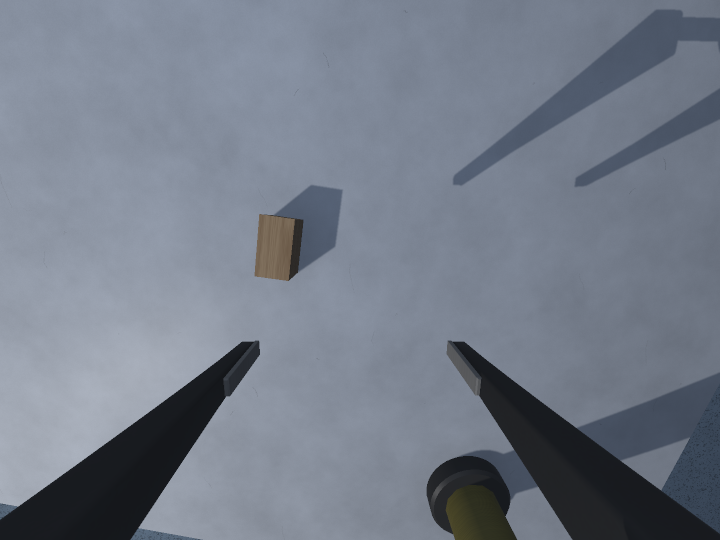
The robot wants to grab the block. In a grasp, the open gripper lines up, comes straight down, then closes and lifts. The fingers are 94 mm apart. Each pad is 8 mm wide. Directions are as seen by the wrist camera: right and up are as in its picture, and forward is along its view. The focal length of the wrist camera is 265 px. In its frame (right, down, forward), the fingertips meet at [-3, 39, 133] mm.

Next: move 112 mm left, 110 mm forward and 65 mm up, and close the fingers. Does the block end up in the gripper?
No

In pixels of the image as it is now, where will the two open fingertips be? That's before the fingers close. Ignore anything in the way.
[183, 241] and [286, 242]

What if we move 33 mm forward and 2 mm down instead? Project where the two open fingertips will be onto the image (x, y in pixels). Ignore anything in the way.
[279, 335] and [429, 335]

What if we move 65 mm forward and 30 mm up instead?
[292, 281] and [418, 282]

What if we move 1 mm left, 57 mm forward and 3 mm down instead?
[288, 327] and [419, 327]

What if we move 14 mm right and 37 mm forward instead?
[302, 330] and [449, 330]

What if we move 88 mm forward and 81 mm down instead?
[299, 414] and [412, 413]

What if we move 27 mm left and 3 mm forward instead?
[209, 345] and [393, 345]

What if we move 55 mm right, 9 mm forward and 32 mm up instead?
[369, 282] and [542, 283]
